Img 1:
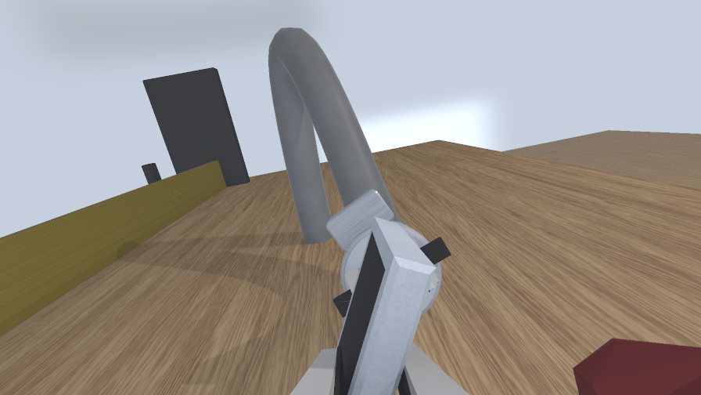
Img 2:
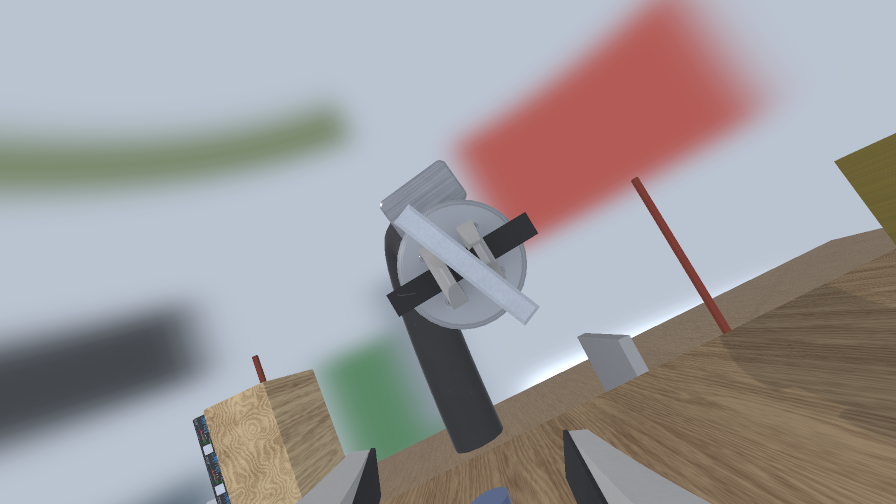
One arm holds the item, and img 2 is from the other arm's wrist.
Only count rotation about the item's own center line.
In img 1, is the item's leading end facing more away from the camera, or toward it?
Away
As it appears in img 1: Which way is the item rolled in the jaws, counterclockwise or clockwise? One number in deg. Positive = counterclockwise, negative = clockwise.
-21
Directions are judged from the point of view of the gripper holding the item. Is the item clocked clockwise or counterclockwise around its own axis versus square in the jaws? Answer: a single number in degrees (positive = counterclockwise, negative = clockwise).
-21
